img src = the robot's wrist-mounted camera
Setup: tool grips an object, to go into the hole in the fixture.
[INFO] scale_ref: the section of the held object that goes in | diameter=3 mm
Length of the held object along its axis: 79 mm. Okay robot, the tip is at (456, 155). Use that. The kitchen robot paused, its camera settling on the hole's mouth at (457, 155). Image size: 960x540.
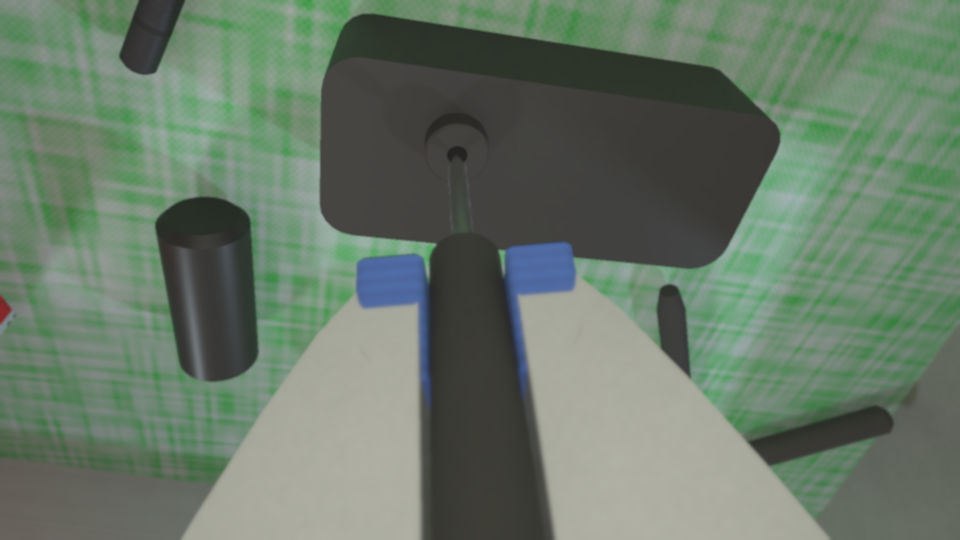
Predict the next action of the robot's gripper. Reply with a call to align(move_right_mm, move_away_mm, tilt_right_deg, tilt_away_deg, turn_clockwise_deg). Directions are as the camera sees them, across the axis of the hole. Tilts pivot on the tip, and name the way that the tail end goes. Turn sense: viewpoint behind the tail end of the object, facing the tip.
align(0.2, 0.0, 0, 0, 0)
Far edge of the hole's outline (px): (457, 164)
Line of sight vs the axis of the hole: 28°
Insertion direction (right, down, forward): [-0.07, -0.62, 0.78]

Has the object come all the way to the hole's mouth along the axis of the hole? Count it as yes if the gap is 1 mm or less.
Yes
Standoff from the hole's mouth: 0.2 mm
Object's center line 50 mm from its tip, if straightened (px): (473, 386)
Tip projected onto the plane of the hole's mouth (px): (456, 155)
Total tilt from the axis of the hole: 0°
